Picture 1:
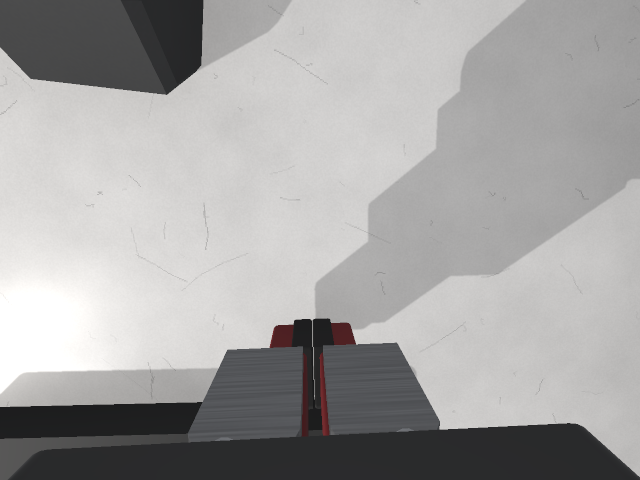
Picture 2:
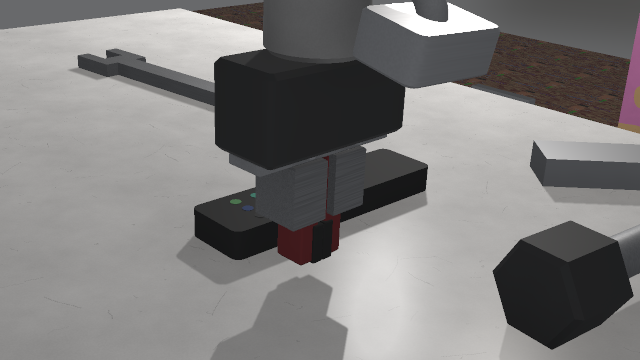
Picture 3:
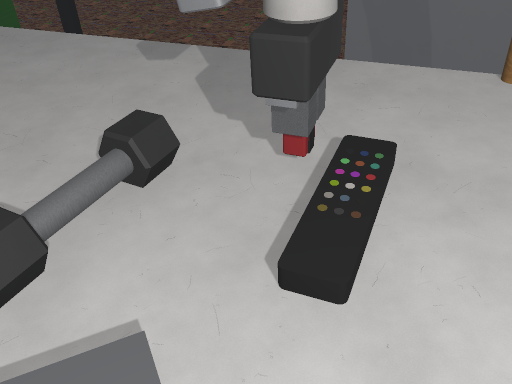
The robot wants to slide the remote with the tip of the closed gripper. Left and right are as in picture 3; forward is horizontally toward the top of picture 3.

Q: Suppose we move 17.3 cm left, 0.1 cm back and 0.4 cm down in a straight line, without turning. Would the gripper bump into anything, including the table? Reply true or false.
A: true
